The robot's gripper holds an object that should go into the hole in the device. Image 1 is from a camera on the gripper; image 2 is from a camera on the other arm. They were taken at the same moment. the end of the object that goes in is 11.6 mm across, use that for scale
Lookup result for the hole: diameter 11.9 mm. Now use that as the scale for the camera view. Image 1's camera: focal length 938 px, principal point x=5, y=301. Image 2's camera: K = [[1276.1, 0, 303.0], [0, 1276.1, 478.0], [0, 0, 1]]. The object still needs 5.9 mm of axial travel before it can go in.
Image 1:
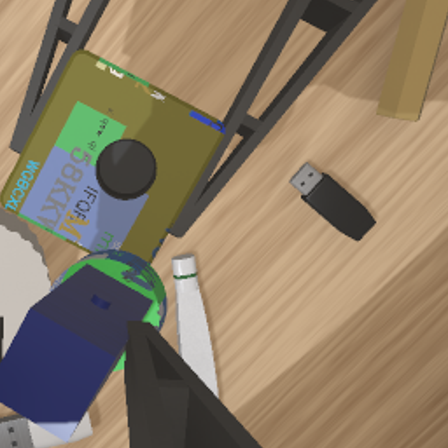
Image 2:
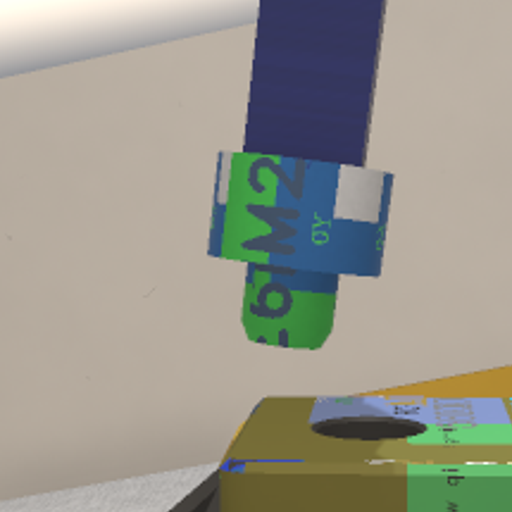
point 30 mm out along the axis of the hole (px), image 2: x=370, y=144
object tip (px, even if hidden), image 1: x=120, y=294
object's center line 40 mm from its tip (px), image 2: x=324, y=13
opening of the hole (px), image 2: x=368, y=427
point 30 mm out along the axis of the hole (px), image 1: x=123, y=180
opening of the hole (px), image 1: x=125, y=169
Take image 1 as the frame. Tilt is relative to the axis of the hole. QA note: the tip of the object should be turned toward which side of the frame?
Left
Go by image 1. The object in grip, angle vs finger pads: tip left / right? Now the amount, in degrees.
right, 12°
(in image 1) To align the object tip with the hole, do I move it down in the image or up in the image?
up
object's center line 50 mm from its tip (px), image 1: x=70, y=351
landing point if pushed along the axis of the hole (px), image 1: x=120, y=289
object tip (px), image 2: x=284, y=343
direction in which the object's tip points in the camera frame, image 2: [-0.12, 0.97, 0.20]
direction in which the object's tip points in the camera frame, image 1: [0.27, -0.19, 0.94]
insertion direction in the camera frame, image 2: [0.01, 0.97, 0.24]
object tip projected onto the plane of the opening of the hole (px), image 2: x=284, y=389
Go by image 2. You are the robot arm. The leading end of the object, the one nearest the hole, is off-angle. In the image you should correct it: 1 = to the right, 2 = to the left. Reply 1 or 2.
1
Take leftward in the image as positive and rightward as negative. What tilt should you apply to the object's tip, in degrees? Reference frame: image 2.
-7°
